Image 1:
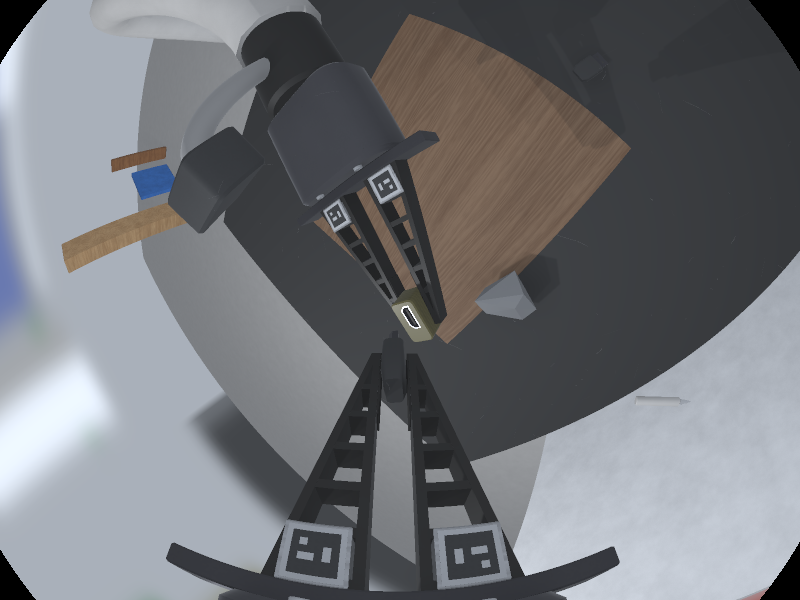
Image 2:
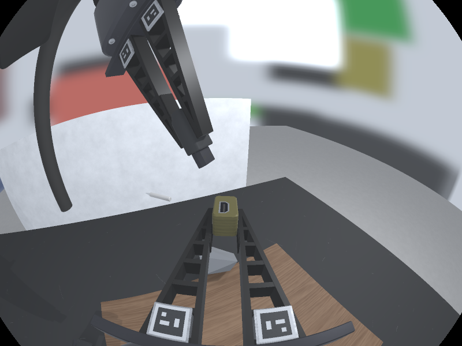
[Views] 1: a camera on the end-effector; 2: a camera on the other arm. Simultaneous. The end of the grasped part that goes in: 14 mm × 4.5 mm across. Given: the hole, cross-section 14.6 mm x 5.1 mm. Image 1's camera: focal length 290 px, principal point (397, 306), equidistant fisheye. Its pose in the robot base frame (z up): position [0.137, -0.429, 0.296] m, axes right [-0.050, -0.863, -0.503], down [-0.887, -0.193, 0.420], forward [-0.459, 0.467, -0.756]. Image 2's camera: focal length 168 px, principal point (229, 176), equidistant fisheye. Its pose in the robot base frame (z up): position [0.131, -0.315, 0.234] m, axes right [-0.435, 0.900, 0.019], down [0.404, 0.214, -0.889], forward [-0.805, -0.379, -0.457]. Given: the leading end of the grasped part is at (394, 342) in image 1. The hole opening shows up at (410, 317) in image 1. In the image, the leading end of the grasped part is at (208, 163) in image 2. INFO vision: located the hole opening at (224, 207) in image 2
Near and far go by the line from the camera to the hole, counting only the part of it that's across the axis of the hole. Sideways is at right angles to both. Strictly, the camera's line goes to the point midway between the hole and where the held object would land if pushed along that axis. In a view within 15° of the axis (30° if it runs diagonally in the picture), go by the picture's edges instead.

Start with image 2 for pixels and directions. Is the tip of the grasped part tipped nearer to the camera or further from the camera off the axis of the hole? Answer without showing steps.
nearer
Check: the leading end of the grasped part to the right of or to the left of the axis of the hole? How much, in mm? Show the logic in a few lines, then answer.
Tip at (208, 163), hole at (224, 207)
Gap along the axis ≈ 31.0 mm
Pushed straight in, it lands at (208, 210)
Its miss has a component of 15.4 px to the left
Scale that way ≈ 1.52 px/mm
Offset = 15.4 / 1.52 = 10.1 mm
So: left, 10.1 mm
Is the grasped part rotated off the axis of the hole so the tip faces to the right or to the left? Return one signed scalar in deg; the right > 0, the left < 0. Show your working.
Tip at (208, 163)
30 mm back along its center line: (184, 117)
If it were straight, that would be at (209, 111)
The difference has a component of 24.9 px to the left
At about 1.75 px/mm, that's 24.9 / 1.75 = 14.2 mm
Its back end leans asin(14.2 / 30) = 28° that way, so its tip points to the right
So: 28
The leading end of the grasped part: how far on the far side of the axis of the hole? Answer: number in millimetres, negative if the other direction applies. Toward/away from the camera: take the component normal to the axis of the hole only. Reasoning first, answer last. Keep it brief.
Image 2: tip at (208, 163), hole at (224, 207)
Image 1: tip at (394, 342), hole at (410, 317)
Let g be the gap along the axis, d the offset away from image 2's camera, and s the offset to the right in image 2
s ≈ -10.1 mm
In image 2 it looks 24.9 mm out along the axis: 0.88 g + 0.47 d + 0.02 s = 24.9
In image 1 it looks 0.8 mm across the axis (right is positive): 0.88 d - 0.47 s = 0.8
Solving: g = 30.9 mm, d = -4.5 mm
So: -4.5
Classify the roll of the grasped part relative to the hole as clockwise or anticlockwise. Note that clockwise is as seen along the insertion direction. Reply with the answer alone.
clockwise
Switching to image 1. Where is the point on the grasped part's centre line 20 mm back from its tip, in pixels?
(394, 368)
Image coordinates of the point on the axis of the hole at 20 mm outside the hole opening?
(395, 339)
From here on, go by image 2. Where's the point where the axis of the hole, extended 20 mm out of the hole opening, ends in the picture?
(224, 178)
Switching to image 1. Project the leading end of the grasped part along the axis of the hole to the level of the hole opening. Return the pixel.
(419, 307)
